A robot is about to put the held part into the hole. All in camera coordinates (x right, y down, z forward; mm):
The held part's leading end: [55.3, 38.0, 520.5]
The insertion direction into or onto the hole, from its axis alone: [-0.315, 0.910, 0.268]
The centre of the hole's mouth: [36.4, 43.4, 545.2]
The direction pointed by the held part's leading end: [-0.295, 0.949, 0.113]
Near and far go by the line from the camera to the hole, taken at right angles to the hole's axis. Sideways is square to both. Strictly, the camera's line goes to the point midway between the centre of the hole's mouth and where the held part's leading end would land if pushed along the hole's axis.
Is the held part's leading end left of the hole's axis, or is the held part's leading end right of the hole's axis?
right

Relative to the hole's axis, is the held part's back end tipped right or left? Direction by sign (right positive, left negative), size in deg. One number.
-3

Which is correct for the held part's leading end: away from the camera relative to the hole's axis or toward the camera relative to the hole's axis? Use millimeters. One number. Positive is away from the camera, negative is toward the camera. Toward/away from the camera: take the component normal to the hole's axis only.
-19

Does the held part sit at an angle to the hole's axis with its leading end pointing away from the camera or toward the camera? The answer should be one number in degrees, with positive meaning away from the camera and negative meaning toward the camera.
-9
